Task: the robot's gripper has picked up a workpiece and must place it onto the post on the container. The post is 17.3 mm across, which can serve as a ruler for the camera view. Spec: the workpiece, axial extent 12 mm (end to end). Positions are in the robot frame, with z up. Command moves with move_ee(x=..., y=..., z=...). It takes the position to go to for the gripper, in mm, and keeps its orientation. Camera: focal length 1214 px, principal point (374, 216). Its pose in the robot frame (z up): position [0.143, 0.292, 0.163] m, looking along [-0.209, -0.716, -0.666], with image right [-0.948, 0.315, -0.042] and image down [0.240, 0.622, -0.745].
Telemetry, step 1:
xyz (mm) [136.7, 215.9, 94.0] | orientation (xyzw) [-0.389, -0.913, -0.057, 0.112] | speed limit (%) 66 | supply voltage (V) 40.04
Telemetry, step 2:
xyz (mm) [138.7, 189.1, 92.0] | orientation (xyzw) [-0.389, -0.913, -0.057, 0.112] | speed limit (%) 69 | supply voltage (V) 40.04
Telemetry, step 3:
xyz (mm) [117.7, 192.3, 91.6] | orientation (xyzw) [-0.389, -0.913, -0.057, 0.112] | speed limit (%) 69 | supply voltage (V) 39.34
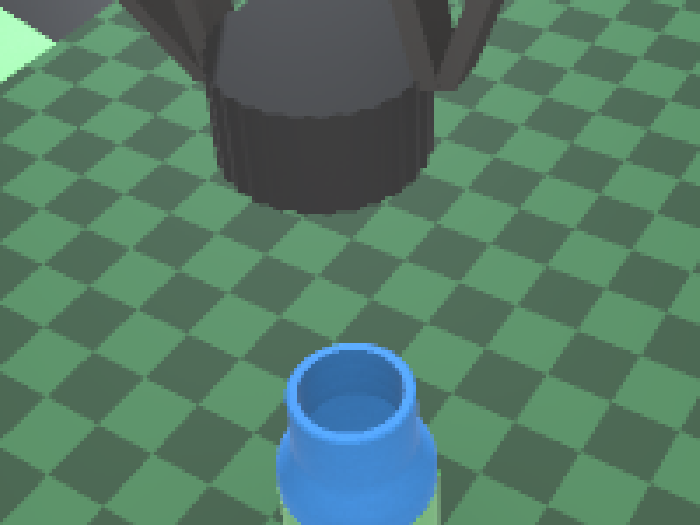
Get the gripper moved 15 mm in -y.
move_ee(x=117.7, y=177.3, z=91.6)
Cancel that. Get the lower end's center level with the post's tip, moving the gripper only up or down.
move_ee(x=117.7, y=192.3, z=48.4)
